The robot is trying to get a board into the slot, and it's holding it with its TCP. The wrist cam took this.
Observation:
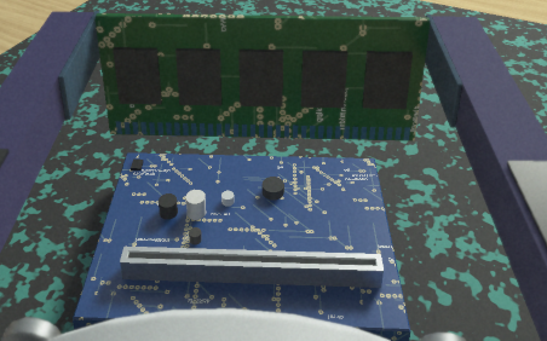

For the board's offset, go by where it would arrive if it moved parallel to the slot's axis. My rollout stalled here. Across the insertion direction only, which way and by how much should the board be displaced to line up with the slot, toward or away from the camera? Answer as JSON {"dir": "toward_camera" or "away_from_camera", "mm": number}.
{"dir": "away_from_camera", "mm": 12.5}

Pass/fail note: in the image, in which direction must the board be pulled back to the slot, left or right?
Left

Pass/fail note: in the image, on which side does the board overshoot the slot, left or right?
Right

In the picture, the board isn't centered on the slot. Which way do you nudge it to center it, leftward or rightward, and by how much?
Leftward, 2.8 mm
